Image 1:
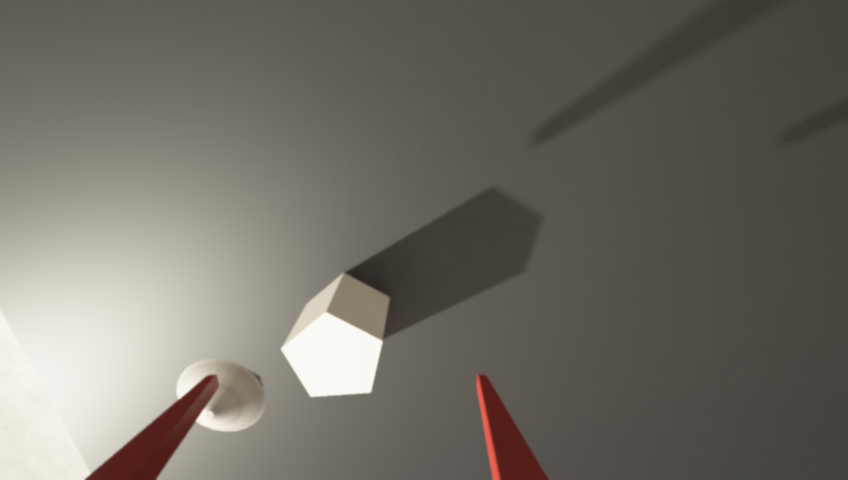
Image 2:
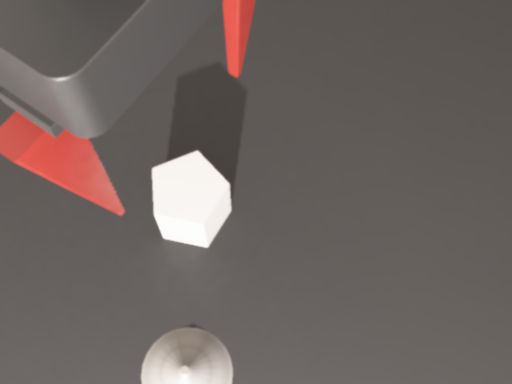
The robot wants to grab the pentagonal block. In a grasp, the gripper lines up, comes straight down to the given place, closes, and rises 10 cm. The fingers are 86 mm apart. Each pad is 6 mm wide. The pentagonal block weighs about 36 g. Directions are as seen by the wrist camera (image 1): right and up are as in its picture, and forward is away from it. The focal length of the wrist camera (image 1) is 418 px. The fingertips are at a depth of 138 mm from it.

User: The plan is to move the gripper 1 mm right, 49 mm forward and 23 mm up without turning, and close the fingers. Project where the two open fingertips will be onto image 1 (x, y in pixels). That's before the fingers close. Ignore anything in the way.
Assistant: (274, 293) and (465, 293)

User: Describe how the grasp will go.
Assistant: It slips out as the fingers close.
